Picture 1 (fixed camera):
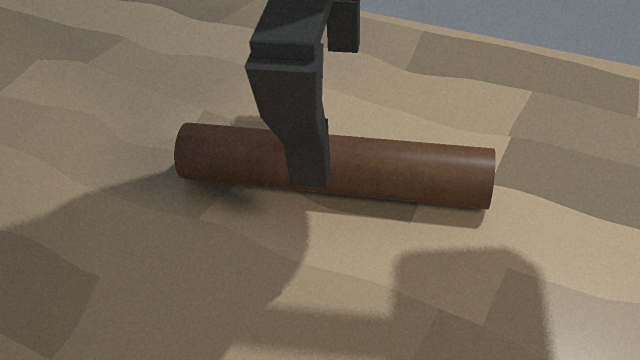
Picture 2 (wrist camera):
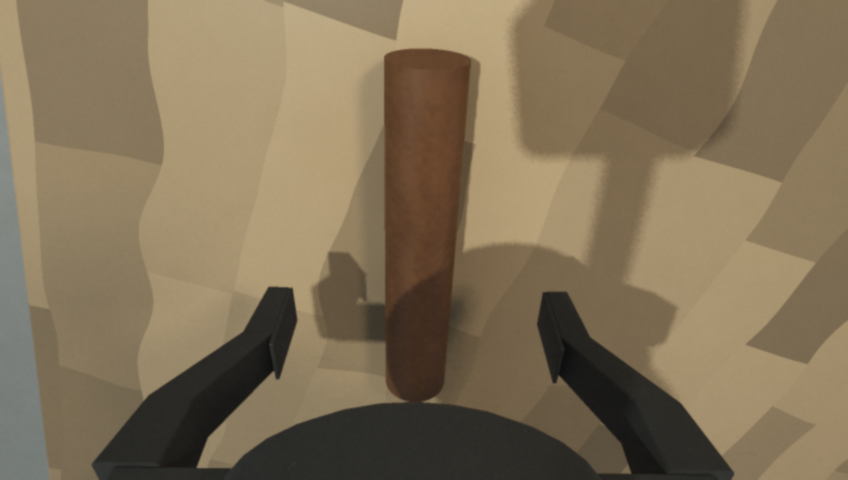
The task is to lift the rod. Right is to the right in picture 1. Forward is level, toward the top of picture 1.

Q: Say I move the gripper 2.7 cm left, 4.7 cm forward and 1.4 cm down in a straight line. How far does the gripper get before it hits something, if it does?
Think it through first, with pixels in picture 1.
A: Path of the gripper's tip: (329, 105) to (276, 72)
Height above the table: 4.9 cm to 3.6 cm
Nothing is in the way.
Answer: All the way
